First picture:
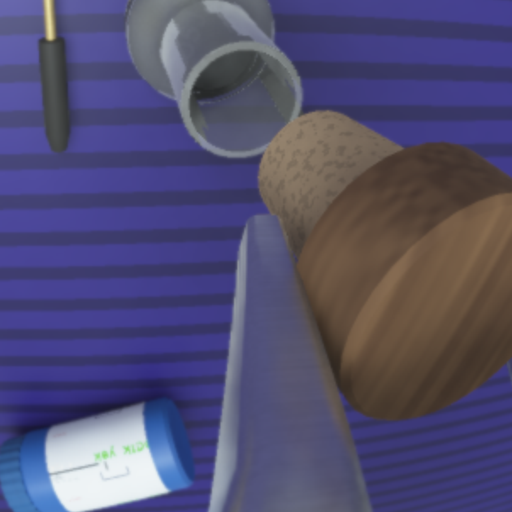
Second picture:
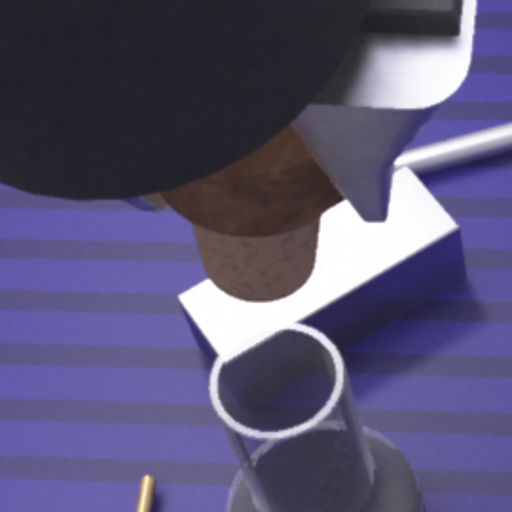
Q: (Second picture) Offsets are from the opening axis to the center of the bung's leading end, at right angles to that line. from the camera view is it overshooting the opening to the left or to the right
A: to the right
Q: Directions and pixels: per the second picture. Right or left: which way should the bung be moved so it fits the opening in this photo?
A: left
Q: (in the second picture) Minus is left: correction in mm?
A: -5.0 mm
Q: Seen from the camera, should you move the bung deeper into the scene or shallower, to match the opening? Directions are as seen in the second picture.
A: Shallower
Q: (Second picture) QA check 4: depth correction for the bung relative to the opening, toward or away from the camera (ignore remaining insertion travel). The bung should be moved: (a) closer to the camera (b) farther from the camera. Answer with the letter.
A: a
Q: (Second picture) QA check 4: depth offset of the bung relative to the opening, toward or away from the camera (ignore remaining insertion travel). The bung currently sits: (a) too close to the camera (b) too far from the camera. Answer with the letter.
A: b
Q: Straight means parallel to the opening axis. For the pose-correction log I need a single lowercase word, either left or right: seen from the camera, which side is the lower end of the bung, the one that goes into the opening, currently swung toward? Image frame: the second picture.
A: left
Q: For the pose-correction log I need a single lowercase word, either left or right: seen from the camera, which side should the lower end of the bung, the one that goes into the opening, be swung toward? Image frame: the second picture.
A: right
